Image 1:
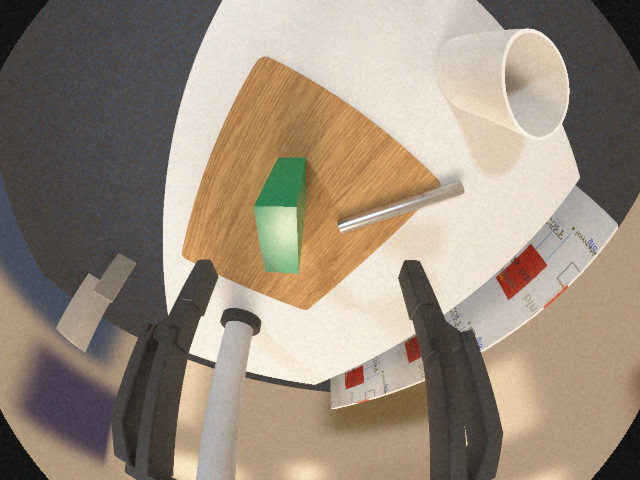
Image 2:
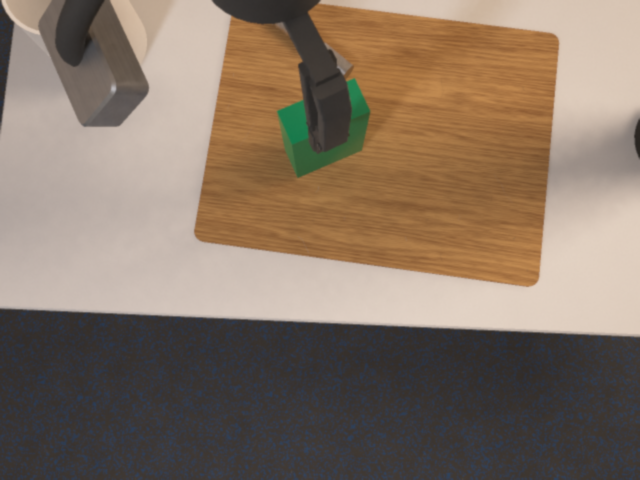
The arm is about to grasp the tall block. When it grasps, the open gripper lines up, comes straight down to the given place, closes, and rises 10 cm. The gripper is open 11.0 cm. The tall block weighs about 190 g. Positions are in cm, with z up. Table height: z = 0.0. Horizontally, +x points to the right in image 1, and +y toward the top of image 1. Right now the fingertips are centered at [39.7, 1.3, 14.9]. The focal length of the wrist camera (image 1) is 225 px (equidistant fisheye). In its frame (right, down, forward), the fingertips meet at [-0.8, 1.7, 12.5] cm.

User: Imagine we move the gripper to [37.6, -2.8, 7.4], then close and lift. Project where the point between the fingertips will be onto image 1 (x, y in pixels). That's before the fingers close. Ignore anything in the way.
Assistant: [289, 240]

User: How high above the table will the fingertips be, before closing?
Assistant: 7.4 cm

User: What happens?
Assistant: It's held firmly, and lifts cleanly.
